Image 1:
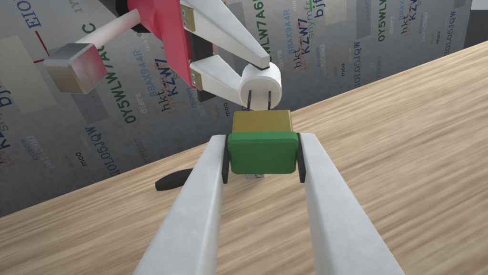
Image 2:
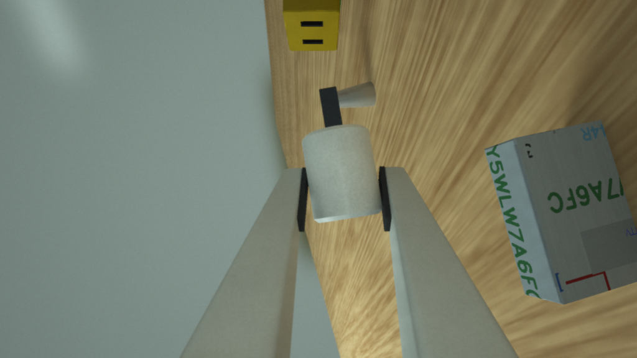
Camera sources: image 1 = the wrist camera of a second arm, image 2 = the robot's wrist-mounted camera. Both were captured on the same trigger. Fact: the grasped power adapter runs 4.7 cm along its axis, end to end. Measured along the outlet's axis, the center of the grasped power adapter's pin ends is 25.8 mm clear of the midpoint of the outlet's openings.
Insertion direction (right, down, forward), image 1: [-0.04, 0.68, -0.73]
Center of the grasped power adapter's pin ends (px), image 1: (258, 105)
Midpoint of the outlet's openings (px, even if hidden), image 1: (262, 125)
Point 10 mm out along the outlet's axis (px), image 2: (312, 57)
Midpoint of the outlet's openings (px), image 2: (312, 33)
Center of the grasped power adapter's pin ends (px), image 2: (328, 93)
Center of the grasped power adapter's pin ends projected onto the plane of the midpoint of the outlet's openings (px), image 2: (327, 30)

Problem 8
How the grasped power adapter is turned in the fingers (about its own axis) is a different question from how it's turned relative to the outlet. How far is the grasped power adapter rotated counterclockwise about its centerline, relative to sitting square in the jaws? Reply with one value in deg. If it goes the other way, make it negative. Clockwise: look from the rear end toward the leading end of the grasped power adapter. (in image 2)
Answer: 0
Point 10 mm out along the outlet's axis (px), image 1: (262, 113)
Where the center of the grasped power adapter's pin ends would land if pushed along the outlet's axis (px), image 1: (259, 134)

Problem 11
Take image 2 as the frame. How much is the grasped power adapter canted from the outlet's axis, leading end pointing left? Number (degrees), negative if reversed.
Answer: 9

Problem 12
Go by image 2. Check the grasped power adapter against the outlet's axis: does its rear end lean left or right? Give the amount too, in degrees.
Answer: Right, 9 degrees
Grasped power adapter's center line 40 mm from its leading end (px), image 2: (345, 198)

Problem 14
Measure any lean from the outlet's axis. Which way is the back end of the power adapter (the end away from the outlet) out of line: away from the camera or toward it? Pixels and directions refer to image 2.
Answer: Away from the camera

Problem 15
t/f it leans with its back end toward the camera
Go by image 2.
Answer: false

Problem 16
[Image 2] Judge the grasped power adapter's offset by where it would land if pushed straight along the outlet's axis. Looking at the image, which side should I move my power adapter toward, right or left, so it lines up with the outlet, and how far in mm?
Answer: Left, 6.0 mm

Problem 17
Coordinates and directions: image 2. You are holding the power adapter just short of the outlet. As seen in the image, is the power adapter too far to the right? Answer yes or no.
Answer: Yes

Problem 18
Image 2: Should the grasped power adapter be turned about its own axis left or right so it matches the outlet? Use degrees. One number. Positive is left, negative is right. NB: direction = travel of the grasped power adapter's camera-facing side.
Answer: -3

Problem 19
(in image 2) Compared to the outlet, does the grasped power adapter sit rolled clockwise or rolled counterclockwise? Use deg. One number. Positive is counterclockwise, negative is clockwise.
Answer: 3

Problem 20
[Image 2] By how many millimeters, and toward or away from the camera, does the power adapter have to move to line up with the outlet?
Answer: 1.9 mm away from the camera.
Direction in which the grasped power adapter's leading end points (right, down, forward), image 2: [-0.16, -0.98, 0.10]
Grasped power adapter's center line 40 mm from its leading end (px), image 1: (261, 80)

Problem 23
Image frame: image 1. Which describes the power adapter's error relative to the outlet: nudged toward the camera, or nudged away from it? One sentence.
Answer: It's nudged away from the camera.
